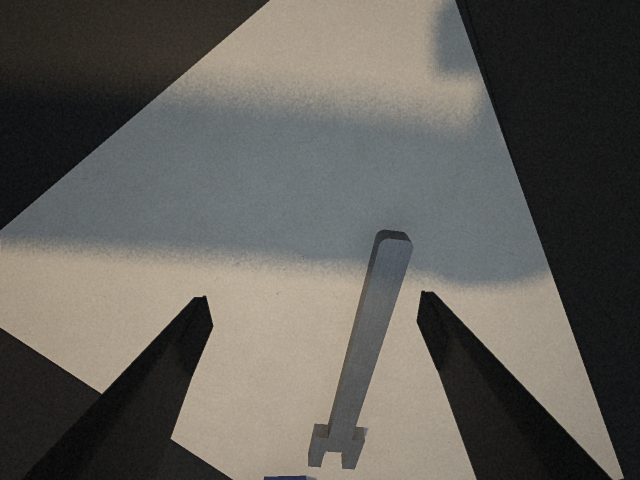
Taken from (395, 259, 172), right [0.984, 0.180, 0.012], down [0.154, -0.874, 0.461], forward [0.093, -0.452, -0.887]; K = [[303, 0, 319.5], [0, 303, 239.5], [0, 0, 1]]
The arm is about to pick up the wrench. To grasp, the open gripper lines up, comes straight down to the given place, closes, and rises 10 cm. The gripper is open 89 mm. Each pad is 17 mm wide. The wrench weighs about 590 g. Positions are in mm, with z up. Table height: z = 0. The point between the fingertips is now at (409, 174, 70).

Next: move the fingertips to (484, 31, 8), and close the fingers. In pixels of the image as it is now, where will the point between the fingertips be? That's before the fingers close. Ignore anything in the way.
(373, 402)

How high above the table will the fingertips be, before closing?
8 mm

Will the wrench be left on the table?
No
